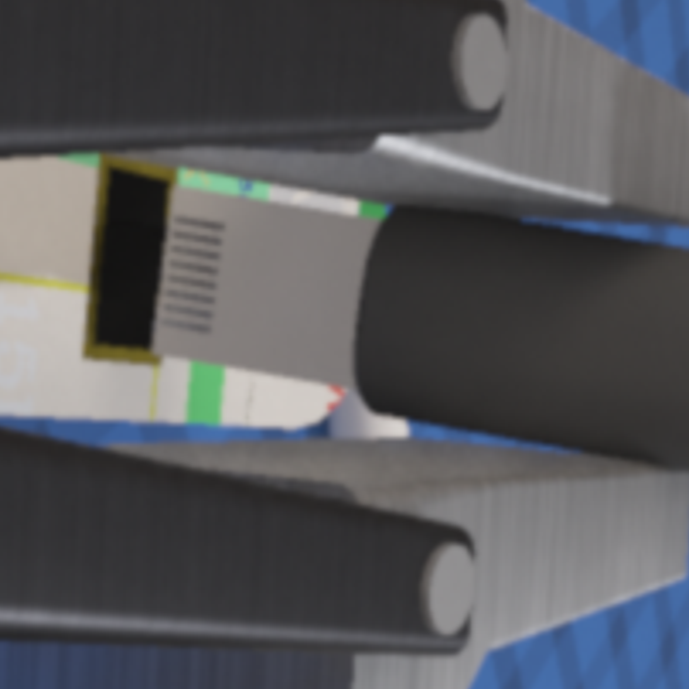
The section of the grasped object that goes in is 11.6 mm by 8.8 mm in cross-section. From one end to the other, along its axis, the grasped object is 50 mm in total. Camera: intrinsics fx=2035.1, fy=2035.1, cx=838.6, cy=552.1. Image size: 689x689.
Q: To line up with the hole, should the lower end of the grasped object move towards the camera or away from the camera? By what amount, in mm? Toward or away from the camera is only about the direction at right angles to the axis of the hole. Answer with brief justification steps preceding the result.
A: Tip at x=181, y=271, hole at x=131, y=260
Gap along the axis ≈ 4.8 mm
Pushed straight in, it lands at x=121, y=264
Its miss has a component of 10.1 px towards the camera
Scale that way ≈ 8.58 px/mm
Offset = 10.1 / 8.58 = 1.2 mm
=> Away, 1.2 mm
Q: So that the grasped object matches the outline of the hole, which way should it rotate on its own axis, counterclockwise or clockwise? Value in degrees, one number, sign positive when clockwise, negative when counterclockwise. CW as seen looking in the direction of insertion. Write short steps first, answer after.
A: Across its tip, its midline runs from x=170, y=353 to x=192, y=187
Matched to the hole, that would run from x=169, y=353 to x=194, y=187
So it's rolled about 2° counterclockwise
=> 2
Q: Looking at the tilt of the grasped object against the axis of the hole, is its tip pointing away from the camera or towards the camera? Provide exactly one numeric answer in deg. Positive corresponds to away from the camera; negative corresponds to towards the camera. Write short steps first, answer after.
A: If it were straight, the grasped object would be seen about 57° from end-on
It's seen about 66° from end-on
Its tail end leans 66 - 57 = 9° away from the camera, so its tip points towards the camera
=> -9
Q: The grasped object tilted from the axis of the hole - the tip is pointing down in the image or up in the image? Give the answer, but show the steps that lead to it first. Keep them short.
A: Tip at x=181, y=271
30 mm back along its center line: x=601, y=344
If it were straight, that would be at x=582, y=312
The difference has a component of 31.3 px down in the image
At about 15.02 px/mm, that's 31.3 / 15.02 = 2.1 mm
Its tail end leans asin(2.1 / 30) = 4° that way, so its tip points up in the image
=> Up
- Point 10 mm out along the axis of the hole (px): x=257, y=273
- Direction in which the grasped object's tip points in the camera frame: [-0.98, -0.18, 0.08]
